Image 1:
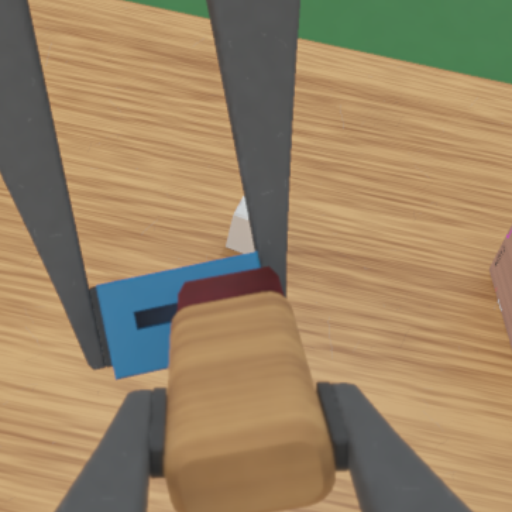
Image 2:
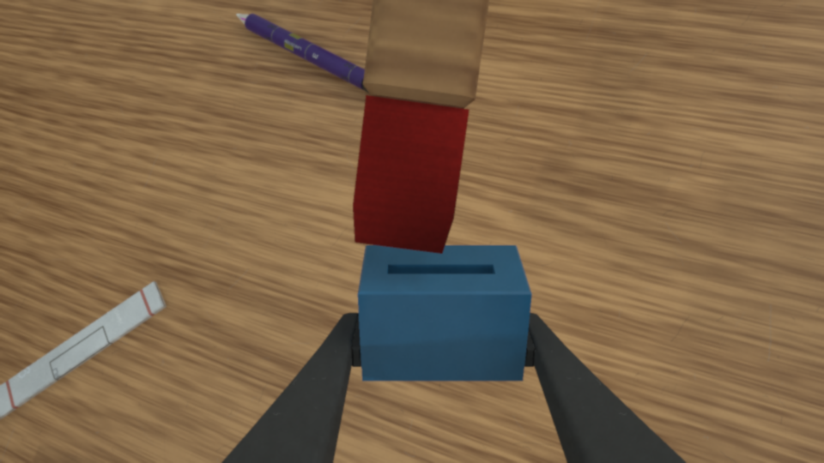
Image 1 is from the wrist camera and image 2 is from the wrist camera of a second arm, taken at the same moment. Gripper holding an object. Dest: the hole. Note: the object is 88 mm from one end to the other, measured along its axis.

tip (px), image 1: (227, 275)
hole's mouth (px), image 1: (188, 309)
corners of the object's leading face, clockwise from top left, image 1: (185, 281), (268, 266), (269, 268), (185, 284)
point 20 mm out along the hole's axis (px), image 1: (194, 309)
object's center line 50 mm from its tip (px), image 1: (238, 368)
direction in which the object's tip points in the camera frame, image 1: [-0.02, -0.31, 0.95]
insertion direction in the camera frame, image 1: [-0.08, 0.05, 1.00]
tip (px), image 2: (398, 248)
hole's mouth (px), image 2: (440, 269)
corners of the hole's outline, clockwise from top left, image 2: (387, 264), (493, 264), (495, 273), (386, 273)
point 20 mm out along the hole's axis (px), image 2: (442, 190)
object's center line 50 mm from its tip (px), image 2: (429, 12)
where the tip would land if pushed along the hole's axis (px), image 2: (399, 282)
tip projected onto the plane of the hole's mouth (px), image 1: (223, 276)

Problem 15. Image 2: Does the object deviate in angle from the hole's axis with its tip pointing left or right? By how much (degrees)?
left, 7°

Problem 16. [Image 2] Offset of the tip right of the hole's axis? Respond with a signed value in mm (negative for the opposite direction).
-9.5

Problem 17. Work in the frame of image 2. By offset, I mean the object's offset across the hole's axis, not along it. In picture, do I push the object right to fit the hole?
Yes

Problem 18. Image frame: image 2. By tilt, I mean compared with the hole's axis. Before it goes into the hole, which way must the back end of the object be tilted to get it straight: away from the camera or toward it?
The back end must be tilted 20° toward the camera.

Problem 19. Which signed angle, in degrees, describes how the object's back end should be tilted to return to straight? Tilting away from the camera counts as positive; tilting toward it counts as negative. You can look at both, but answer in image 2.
-20°

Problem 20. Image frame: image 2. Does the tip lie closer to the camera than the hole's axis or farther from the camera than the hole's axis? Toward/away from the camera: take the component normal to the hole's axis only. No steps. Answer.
closer

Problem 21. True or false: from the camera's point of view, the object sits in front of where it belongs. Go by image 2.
True

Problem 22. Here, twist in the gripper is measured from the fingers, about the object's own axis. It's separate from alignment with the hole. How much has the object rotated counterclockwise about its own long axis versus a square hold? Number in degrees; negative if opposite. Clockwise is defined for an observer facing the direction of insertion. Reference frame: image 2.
9

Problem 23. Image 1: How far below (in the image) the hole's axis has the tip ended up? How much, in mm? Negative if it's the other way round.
-7.7

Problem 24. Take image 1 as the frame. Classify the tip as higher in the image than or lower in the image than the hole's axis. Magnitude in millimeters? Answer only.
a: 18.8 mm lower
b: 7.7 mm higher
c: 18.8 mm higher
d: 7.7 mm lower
b
